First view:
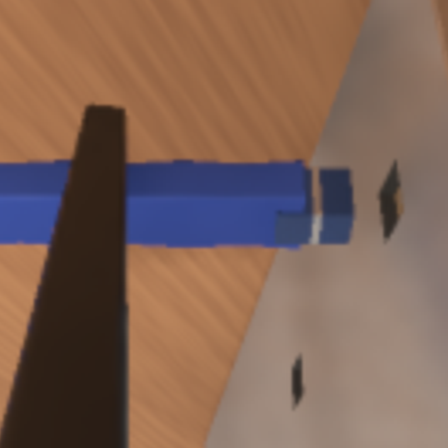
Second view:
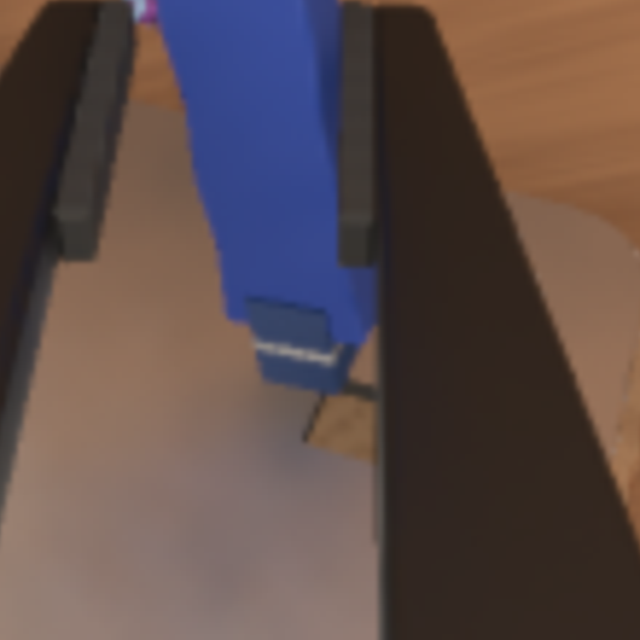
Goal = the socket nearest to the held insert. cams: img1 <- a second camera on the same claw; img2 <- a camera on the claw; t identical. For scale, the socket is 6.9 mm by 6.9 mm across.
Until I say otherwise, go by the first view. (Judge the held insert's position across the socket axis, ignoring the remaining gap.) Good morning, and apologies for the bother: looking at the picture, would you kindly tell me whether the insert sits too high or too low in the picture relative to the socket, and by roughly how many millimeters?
Too low, by 1 mm
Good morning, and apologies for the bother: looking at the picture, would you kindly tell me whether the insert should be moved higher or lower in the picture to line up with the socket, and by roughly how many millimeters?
Higher, by 1 mm
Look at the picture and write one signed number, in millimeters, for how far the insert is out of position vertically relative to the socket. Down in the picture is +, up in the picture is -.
+1 mm
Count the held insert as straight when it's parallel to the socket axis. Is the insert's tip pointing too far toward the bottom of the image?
No
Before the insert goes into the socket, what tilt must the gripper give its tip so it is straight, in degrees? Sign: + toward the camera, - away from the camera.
-8°
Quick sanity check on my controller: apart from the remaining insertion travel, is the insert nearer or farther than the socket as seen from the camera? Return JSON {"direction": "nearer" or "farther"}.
{"direction": "farther"}
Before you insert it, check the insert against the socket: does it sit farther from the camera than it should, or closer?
Farther
